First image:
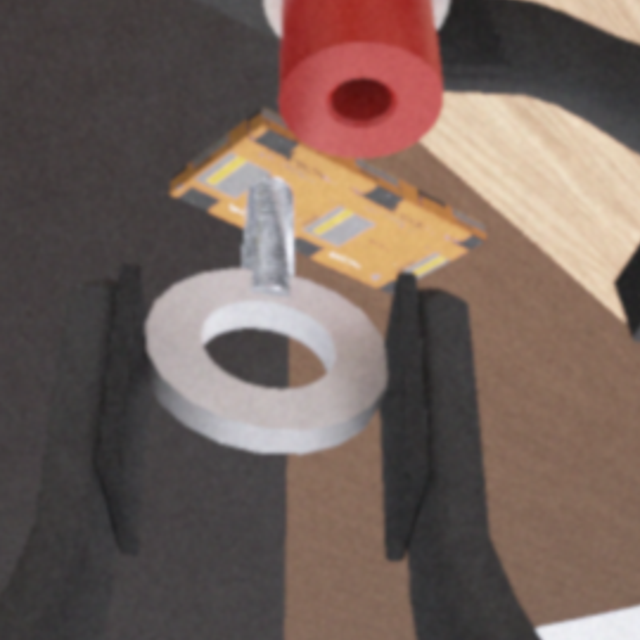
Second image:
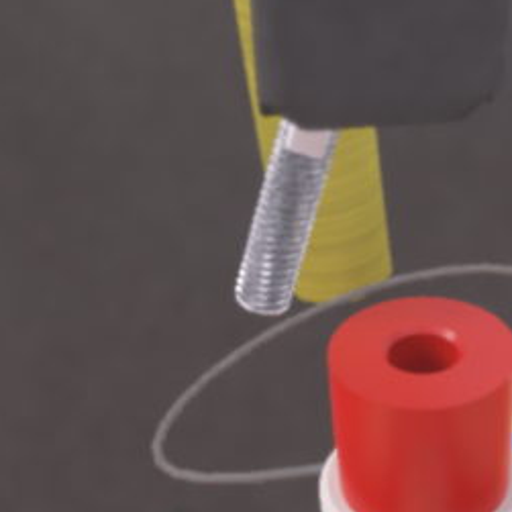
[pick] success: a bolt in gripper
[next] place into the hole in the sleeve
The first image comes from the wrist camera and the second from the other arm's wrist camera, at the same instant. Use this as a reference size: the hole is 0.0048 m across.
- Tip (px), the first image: (270, 195)
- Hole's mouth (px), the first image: (361, 103)
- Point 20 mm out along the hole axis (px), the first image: (370, 322)
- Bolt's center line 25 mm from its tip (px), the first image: (264, 399)
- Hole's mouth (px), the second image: (423, 348)
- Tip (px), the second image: (261, 300)
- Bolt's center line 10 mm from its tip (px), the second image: (296, 175)
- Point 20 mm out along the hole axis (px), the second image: (423, 61)
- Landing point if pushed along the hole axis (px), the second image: (262, 308)
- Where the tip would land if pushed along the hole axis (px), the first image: (270, 189)
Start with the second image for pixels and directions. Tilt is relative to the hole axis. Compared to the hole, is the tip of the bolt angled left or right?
Left.
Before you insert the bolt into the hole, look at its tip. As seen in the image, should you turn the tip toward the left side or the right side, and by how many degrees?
The right side, 18 degrees
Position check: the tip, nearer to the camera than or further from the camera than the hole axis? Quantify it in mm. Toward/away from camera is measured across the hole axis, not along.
Further, 6.3 mm
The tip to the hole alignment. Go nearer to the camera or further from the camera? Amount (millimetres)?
Nearer, 6.3 mm
